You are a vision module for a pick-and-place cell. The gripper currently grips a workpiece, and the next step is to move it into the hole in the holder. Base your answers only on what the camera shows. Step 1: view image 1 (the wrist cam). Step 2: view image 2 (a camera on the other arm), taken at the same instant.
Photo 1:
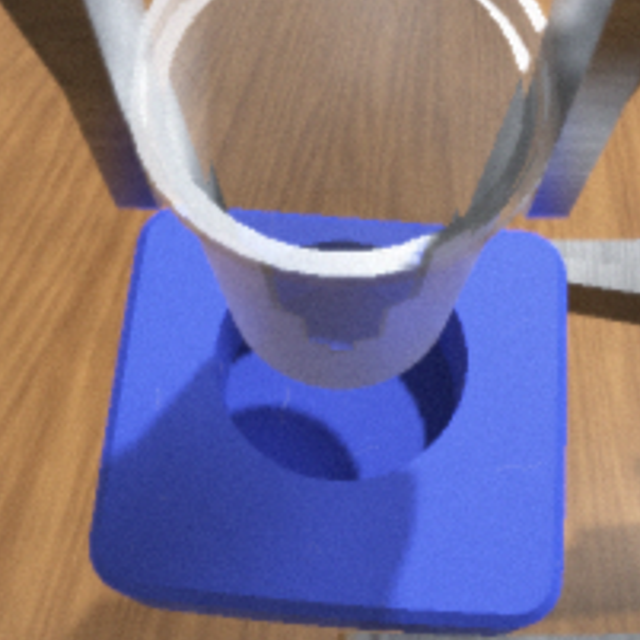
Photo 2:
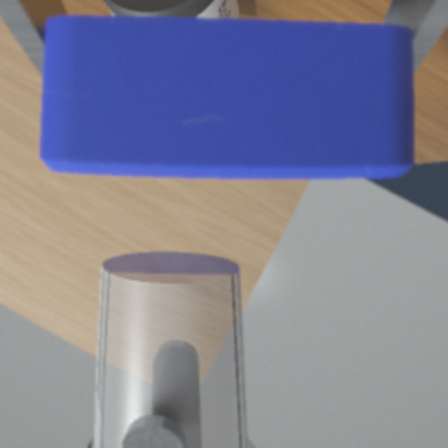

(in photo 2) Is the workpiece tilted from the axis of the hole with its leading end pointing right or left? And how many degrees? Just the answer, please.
0°
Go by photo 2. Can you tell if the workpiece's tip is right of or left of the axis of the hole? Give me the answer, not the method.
Left
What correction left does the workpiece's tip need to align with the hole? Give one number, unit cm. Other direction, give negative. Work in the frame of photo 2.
-0.25
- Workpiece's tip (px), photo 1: (340, 281)
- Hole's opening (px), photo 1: (341, 356)
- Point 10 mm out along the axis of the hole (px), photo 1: (342, 327)
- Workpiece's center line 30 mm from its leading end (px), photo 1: (343, 133)
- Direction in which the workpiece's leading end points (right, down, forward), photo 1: [-0.01, 0.48, 0.88]
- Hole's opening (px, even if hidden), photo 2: (187, 165)
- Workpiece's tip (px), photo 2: (170, 265)
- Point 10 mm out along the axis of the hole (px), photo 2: (186, 226)
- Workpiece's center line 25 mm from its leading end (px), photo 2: (170, 398)
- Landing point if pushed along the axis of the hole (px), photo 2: (172, 165)
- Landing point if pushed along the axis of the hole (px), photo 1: (339, 336)
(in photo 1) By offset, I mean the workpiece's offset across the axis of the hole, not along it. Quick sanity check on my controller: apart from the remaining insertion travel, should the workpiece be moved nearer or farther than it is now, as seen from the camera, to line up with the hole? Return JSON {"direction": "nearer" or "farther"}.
{"direction": "nearer"}
